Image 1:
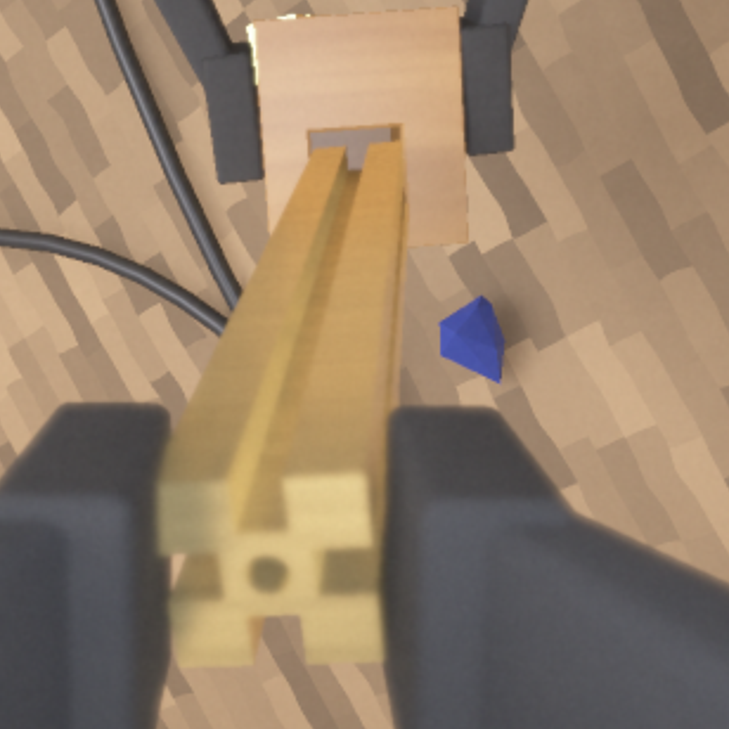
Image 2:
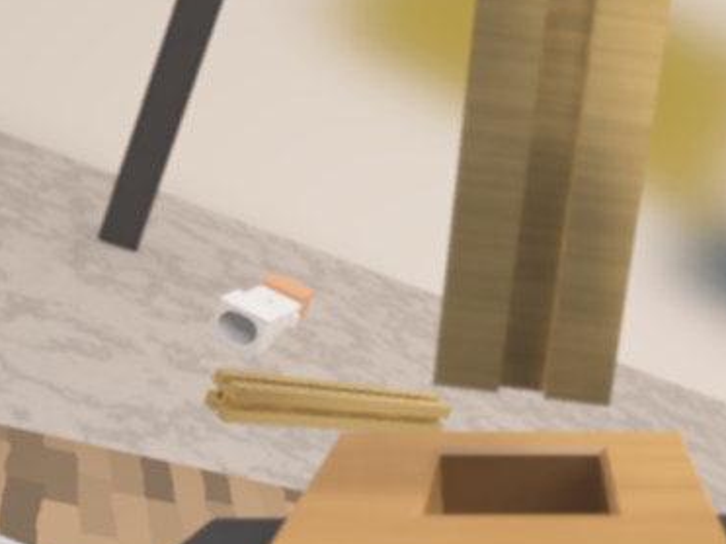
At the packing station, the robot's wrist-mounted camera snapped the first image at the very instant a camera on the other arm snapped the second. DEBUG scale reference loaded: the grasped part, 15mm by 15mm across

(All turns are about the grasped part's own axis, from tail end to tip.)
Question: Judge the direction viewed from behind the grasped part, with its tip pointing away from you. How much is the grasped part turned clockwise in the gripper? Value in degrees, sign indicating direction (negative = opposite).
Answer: -7.3

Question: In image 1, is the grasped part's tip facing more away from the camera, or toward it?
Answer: away

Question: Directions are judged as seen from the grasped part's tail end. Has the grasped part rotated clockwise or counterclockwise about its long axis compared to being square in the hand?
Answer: counterclockwise
